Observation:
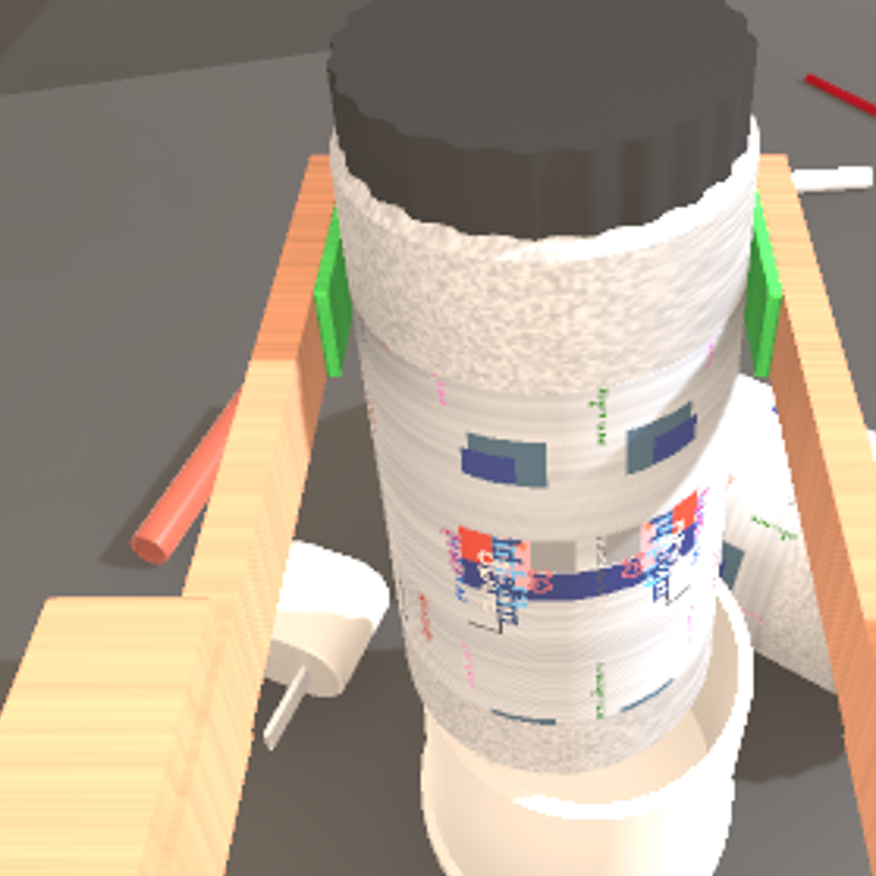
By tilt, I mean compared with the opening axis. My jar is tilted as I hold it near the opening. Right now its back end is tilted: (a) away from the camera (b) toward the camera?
a
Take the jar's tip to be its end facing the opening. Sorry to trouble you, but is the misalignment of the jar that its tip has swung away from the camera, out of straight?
No
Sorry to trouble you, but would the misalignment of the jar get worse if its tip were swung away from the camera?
No
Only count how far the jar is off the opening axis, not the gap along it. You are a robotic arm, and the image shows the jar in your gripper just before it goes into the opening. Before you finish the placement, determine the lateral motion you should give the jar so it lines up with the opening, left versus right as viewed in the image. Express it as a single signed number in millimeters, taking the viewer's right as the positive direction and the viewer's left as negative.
+5.7 mm
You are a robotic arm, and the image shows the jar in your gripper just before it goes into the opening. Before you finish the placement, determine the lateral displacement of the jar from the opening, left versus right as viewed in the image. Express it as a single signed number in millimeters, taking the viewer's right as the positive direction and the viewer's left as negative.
-5.7 mm
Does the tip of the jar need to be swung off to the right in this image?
No.
